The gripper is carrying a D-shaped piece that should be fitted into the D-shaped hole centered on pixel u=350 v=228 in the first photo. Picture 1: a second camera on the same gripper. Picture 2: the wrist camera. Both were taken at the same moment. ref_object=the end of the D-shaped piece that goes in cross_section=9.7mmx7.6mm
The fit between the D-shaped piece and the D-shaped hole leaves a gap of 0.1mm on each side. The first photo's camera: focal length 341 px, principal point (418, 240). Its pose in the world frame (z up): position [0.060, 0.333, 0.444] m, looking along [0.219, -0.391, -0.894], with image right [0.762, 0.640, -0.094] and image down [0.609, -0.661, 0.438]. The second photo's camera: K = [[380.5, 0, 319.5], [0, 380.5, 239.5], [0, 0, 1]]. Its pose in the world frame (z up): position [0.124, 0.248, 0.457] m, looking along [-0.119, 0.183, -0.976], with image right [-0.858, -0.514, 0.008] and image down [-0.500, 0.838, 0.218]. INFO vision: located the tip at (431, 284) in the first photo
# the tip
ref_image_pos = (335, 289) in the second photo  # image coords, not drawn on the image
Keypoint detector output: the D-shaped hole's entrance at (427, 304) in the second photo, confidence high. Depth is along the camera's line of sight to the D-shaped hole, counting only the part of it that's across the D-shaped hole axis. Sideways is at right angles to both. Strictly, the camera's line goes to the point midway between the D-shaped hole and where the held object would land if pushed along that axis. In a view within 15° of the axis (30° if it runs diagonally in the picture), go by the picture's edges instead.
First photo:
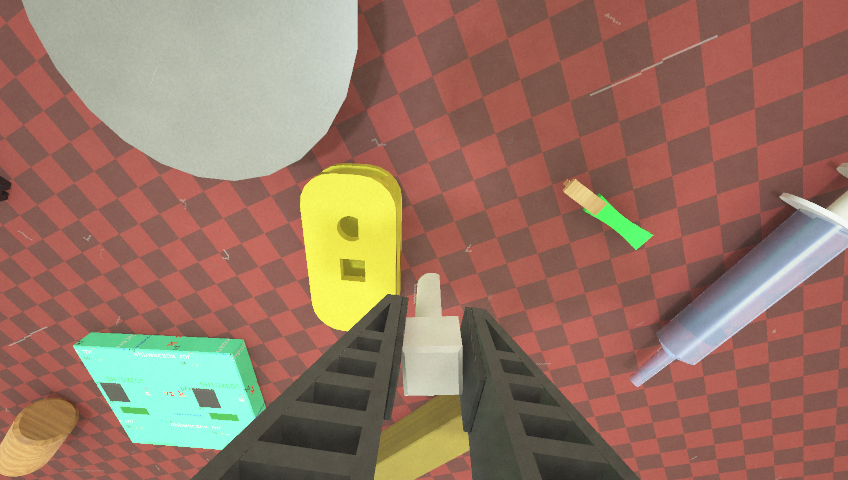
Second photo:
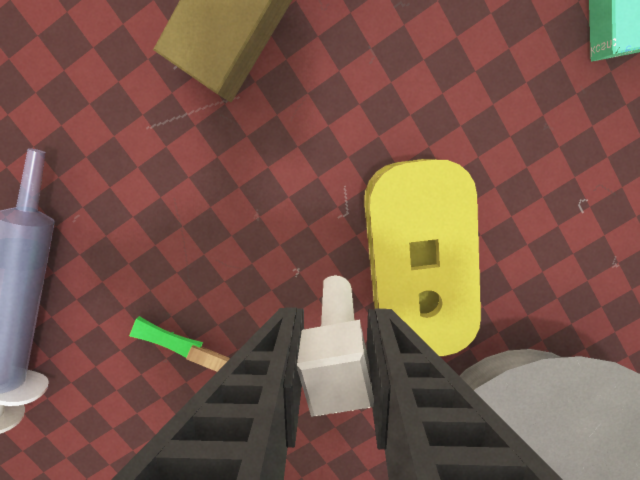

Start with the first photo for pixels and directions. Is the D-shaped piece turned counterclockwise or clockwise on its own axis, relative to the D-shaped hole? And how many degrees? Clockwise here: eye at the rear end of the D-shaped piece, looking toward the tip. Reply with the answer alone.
counterclockwise, 6°
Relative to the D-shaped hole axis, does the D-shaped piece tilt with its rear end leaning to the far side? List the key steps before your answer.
Tip at (431, 284)
30 mm back along its center line: (432, 338)
If it were straight, that would be at (424, 348)
The difference has a component of 11.3 px to the near side
At about 2.98 px/mm, that's 11.3 / 2.98 = 3.8 mm
Its rear end leans asin(3.8 / 30) = 7° that way, so its tip points to the far side
So: no
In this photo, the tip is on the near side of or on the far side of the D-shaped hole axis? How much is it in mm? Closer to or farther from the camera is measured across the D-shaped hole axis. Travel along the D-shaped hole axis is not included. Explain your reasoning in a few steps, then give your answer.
The first photo: tip at (431, 284), D-shaped hole at (350, 228)
The second photo: tip at (335, 289), D-shaped hole at (427, 304)
Let g be the gap along the axis, d the offset away from the first photo's camera, and s the offset to the right in the first photo
s ≈ 33.3 mm
In the first photo it looks 1.0 mm out along the axis: 0.49 g + 0.84 d - 0.24 s = 1.0
In the second photo it looks -18.9 mm out along the axis: 0.46 g - 0.61 d - 0.65 s = -18.9
Solving: g = 11.4 mm, d = 4.1 mm
So: far side, 4.1 mm
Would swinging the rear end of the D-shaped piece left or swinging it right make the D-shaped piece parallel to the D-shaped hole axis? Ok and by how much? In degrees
left, 1°
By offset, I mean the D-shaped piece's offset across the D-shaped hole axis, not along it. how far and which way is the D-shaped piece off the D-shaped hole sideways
33.3 mm right
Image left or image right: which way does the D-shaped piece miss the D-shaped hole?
Image right
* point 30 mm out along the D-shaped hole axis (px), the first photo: (321, 272)
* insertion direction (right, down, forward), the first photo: [0.09, -0.44, 0.89]
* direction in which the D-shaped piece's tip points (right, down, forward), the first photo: [0.03, -0.34, 0.94]
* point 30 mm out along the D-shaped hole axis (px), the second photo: (460, 347)
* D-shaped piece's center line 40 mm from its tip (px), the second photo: (336, 377)
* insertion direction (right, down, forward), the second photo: [-0.01, -0.22, 0.98]
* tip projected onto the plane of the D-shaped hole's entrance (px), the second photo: (333, 277)
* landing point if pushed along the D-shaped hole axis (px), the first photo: (433, 267)
